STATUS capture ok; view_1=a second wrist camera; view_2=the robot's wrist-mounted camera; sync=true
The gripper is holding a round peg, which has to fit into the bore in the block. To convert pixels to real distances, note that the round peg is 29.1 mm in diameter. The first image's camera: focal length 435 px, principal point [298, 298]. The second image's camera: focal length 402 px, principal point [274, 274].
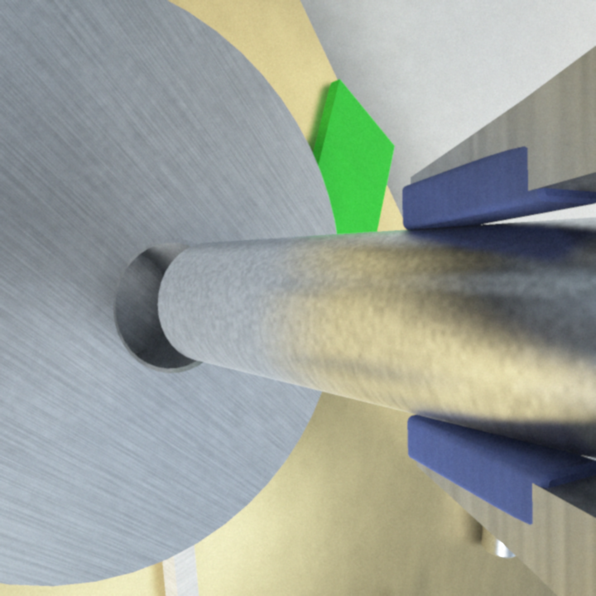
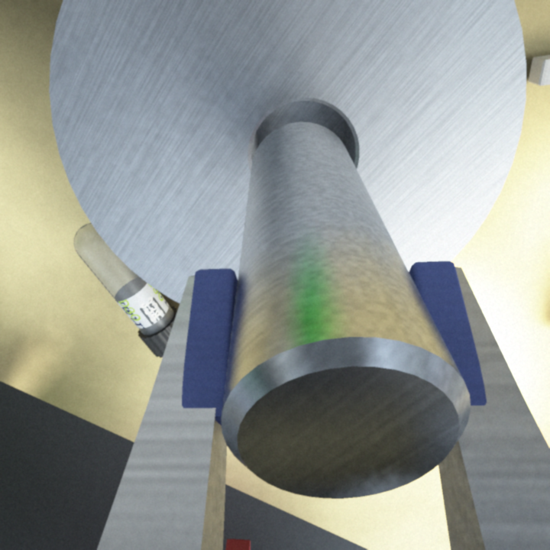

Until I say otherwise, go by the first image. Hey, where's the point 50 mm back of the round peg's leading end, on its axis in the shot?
[380, 316]

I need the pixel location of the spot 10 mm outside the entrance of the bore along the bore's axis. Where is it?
[201, 306]

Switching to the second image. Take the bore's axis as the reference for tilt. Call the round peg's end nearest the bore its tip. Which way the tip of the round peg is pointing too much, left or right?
It points too much to the left.

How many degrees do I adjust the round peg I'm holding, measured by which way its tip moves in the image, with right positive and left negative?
2°

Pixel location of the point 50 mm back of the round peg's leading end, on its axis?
[315, 260]

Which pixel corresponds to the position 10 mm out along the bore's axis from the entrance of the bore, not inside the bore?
[304, 167]

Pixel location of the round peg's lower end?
[300, 171]

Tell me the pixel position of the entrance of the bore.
[303, 157]

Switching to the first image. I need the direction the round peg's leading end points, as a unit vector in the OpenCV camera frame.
[-0.74, -0.05, 0.67]

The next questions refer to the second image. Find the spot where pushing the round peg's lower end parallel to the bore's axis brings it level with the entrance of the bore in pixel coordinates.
[299, 157]

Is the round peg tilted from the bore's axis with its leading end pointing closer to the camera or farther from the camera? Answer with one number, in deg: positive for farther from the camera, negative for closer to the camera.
-1

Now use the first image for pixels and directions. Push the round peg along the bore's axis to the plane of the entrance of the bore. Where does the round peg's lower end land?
[178, 300]

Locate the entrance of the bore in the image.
[179, 305]

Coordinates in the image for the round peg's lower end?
[206, 301]

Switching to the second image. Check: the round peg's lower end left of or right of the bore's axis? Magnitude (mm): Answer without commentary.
Left, 1.3 mm

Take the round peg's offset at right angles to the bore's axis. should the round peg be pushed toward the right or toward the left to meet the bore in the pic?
toward the right
